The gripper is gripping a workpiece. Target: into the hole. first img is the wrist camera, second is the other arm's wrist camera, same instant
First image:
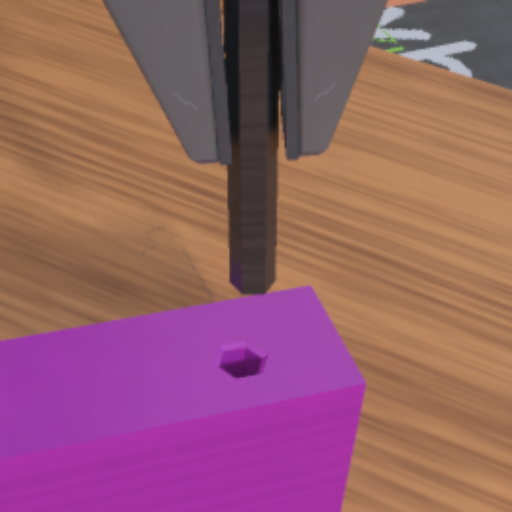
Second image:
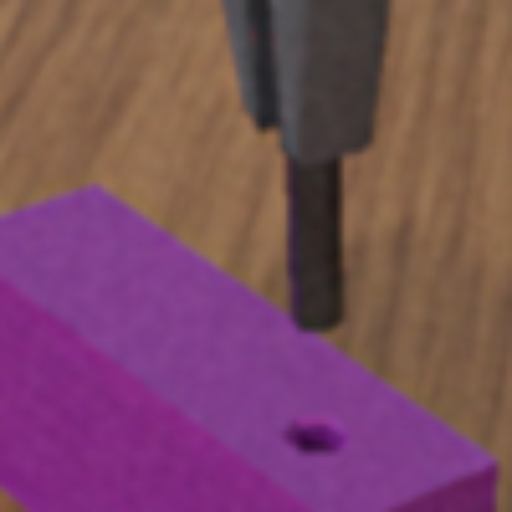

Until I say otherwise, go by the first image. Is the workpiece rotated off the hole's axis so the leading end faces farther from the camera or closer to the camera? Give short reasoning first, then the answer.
Leading end at (252, 283)
30 mm back along its center line: (252, 43)
If it were straight, that would be at (272, 39)
The difference has a component of 4.6 px closer to the camera
At about 5.29 px/mm, that's 4.6 / 5.29 = 0.9 mm
Its top leans asin(0.9 / 30) = 2° that way, so its leading end points farther from the camera
Answer: farther
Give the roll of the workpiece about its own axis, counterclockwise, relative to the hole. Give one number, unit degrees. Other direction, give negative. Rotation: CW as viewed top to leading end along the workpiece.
-16
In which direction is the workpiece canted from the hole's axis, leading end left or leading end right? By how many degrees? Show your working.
Leading end at (252, 283)
30 mm back along its center line: (252, 43)
If it were straight, that would be at (272, 39)
The difference has a component of 19.5 px left
At about 10.54 px/mm, that's 19.5 / 10.54 = 1.9 mm
Its top leans asin(1.9 / 30) = 4° that way, so its leading end points right
Answer: 4 deg right
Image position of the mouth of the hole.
(241, 359)
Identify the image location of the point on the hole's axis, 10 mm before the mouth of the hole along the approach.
(245, 298)
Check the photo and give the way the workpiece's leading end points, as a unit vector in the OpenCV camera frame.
[-0.01, 0.63, 0.77]
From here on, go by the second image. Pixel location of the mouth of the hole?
(317, 434)
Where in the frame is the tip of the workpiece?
(317, 323)
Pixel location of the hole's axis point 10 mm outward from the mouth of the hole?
(319, 344)
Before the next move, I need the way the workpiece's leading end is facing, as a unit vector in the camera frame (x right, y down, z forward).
[0.02, 0.93, 0.35]
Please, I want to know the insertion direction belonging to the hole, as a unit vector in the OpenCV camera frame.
[-0.02, 0.92, 0.40]
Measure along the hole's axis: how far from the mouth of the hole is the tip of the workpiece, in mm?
12.8 mm
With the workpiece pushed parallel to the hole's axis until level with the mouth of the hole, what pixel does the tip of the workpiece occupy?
(314, 439)
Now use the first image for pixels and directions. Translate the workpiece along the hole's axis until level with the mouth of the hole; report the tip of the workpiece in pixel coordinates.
(246, 362)
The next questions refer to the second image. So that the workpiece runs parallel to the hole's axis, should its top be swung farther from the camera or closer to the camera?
closer
